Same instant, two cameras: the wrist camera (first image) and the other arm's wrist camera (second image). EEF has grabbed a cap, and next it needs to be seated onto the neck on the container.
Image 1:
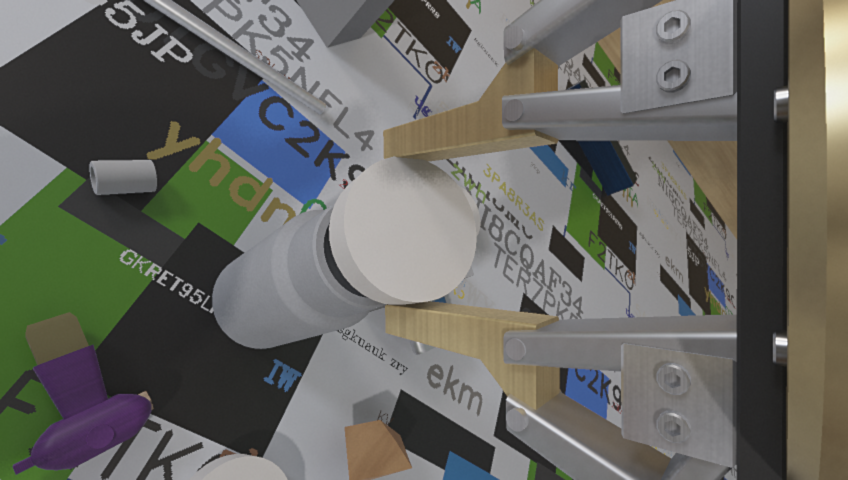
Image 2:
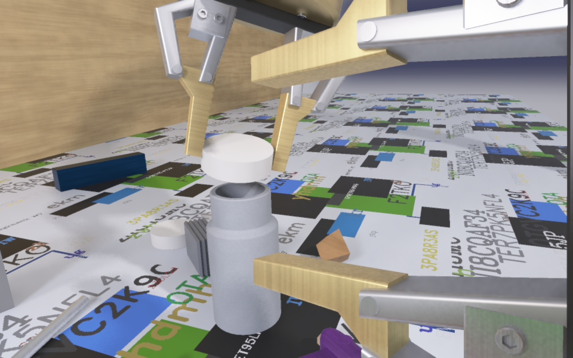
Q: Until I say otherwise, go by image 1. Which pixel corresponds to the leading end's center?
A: (395, 236)
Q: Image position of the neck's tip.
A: (365, 251)
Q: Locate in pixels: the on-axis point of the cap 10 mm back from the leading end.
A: (411, 228)
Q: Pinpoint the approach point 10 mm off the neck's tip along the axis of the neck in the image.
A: (384, 242)
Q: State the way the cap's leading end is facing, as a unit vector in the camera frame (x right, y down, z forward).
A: [-0.48, 0.19, 0.85]
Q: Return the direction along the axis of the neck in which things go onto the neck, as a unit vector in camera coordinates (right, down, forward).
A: [-0.64, 0.28, 0.71]
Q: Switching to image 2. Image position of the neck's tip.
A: (240, 189)
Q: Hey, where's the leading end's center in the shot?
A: (236, 166)
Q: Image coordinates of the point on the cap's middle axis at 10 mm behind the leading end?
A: (237, 150)
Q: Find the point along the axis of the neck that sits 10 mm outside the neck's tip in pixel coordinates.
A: (239, 172)
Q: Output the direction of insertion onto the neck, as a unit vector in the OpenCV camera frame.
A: [0.02, 0.96, 0.29]
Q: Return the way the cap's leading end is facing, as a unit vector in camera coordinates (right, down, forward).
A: [-0.12, 0.88, 0.46]
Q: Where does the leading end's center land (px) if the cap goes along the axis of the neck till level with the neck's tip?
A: (238, 188)
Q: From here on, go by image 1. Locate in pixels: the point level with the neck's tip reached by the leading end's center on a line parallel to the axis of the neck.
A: (370, 248)
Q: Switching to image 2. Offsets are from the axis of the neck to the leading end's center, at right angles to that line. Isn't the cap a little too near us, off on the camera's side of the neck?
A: No
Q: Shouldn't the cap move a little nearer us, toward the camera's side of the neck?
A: Yes
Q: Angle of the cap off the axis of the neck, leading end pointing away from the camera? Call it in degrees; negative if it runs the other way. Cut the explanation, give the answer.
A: 12
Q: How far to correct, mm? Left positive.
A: -1 mm
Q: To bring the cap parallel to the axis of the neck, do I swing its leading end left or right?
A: Right
